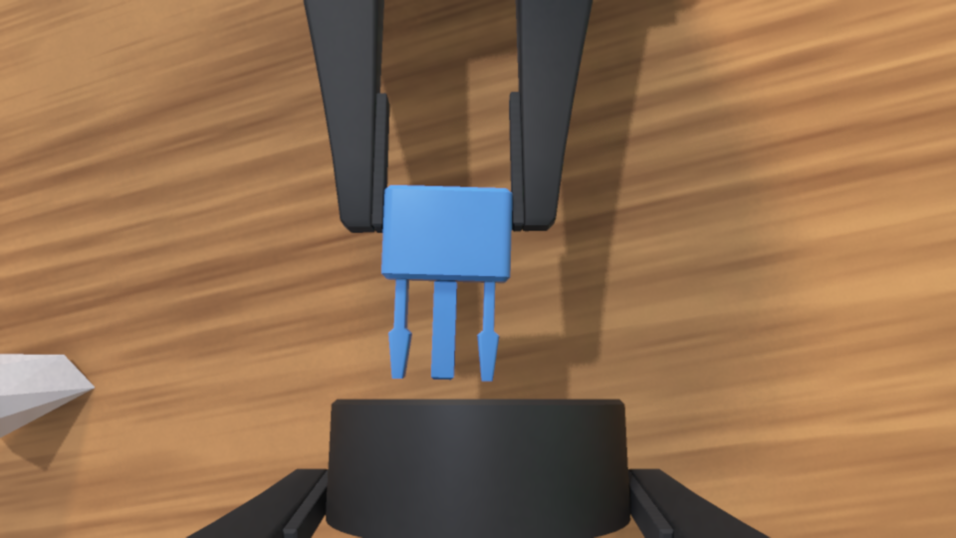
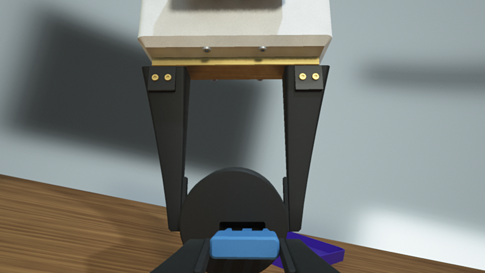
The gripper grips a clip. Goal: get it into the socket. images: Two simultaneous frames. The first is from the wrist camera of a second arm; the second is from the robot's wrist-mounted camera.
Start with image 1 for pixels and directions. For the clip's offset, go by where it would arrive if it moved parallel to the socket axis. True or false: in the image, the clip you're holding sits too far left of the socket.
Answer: True
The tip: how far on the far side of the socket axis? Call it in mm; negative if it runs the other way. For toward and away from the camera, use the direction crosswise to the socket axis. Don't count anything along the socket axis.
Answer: 2.1
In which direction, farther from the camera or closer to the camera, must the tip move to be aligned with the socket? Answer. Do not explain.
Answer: closer
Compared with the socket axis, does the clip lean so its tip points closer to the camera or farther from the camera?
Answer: farther
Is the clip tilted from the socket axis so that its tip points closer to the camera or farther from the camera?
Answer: farther
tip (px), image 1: (442, 378)
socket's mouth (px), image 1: (455, 399)
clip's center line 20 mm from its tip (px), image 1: (446, 284)
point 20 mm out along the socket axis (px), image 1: (455, 304)
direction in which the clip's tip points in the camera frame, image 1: [-0.03, 1.00, -0.09]
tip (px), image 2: (247, 233)
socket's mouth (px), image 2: (242, 227)
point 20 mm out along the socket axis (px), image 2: (241, 238)
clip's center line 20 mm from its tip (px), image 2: (246, 239)
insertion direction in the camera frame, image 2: [0.02, 0.04, 1.00]
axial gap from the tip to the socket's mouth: 4.3 mm
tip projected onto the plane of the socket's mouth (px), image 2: (247, 231)
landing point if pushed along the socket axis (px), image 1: (442, 399)
